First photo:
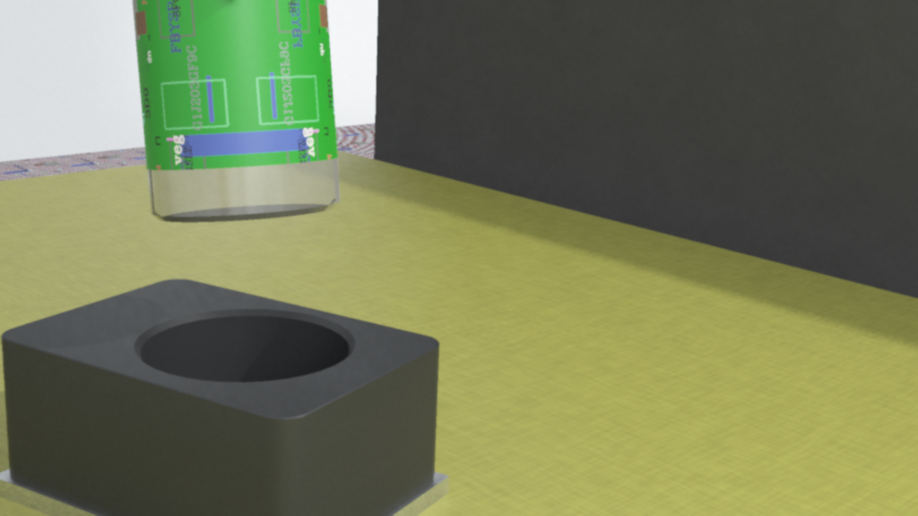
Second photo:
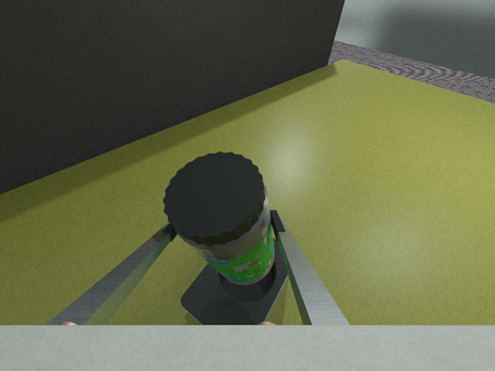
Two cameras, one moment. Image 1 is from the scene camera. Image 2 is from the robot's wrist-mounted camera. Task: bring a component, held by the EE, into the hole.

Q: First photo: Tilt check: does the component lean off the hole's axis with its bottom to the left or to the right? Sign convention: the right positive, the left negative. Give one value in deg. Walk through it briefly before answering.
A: Bottom at (247, 212)
50 mm back along its center line: (235, 56)
If it were straight, that would be at (246, 57)
The difference has a component of 11.2 px to the left
At about 3.22 px/mm, that's 11.2 / 3.22 = 3.5 mm
Its upper end leans asin(3.5 / 50) = 4° that way, so its bottom points to the right
=> 4

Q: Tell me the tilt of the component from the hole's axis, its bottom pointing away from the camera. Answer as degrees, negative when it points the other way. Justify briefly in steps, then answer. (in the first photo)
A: If it were straight, the component would be seen about 76° from end-on
It's seen about 85° from end-on
Its upper end leans 85 - 76 = 9° further from the camera, so its bottom points nearer to the camera
=> -9

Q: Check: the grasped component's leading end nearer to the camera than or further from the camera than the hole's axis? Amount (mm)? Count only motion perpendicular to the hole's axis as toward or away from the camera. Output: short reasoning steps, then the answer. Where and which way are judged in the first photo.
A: The first photo: bottom at (247, 212), hole at (246, 342)
The second photo: bottom at (245, 253), hole at (246, 268)
Let g be the gap along the axis, d the offset away from the first photo's camera, and s the offset to the right in the first photo
s ≈ 0.5 mm
In the first photo it looks 42.1 mm out along the axis: 0.94 g + 0.33 d = 42.1
In the second photo it looks -0.9 mm across the axis (right is positive): -1.0 d - 0.09 s = -0.9
Solving: g = 44.5 mm, d = 0.9 mm
=> 0.9 mm further

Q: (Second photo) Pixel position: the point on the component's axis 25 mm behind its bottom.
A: (241, 245)

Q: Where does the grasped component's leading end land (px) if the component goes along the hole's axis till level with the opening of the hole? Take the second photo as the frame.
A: (245, 267)

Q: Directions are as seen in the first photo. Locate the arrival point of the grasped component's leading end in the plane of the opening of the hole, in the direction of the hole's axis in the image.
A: (248, 341)

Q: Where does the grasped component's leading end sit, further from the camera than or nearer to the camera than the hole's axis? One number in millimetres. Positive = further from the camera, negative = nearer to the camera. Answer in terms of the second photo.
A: 0.4
